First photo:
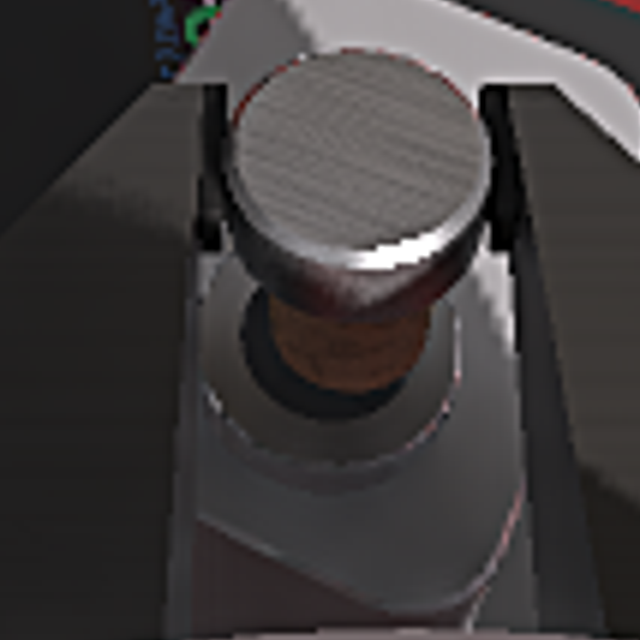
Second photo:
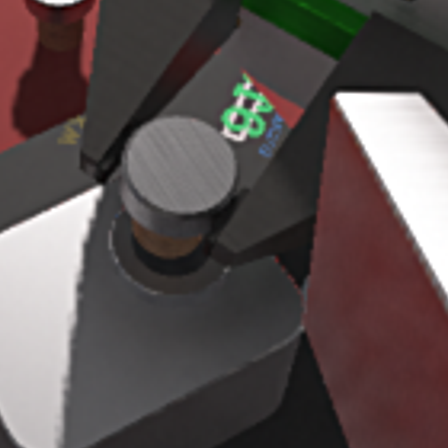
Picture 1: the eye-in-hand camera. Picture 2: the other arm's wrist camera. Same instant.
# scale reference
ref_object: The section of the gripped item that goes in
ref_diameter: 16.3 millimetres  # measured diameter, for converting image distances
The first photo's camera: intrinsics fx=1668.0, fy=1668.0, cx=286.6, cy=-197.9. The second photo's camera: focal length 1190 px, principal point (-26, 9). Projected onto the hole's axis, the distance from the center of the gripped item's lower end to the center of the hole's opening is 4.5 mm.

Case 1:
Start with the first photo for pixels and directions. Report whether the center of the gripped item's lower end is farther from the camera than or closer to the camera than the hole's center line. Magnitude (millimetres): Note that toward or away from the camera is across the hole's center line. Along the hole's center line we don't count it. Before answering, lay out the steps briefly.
The first photo: tip at (350, 318), hole at (328, 336)
The second photo: tip at (167, 224), hole at (171, 240)
Let g be the gap along the axis, d the offset away from the first photo's camera, and s the offset to the right in the first photo
s ≈ 1.7 mm
In the first photo it looks 2.1 mm out along the axis: 0.48 g + 0.88 d - 0.01 s = 2.1
In the second photo it looks 3.3 mm out along the axis: 0.51 g - 0.65 d + 0.56 s = 3.3
Solving: g = 4.5 mm, d = -0.1 mm
Final answer: Closer, 0.1 mm
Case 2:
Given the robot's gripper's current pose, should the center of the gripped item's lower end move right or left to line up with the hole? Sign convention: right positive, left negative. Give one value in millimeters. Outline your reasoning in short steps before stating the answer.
Tip at (350, 318), hole at (328, 336)
Gap along the axis ≈ 4.5 mm
Pushed straight in, it lands at (344, 341)
Its miss has a component of 17.2 px right
Scale that way ≈ 10.35 px/mm
Offset = 17.2 / 10.35 = 1.7 mm
Final answer: -1.7
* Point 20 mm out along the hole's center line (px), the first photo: (352, 226)
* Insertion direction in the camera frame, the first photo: [-0.09, 0.71, 0.70]
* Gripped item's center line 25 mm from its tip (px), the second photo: (180, 168)
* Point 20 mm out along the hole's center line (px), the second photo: (177, 189)
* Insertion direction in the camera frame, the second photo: [0.07, 0.66, 0.75]
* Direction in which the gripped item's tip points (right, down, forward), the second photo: [0.03, 0.58, 0.81]
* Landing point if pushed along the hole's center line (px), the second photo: (166, 235)
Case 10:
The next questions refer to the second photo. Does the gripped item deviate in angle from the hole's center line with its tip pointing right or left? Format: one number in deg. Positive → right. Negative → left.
-3
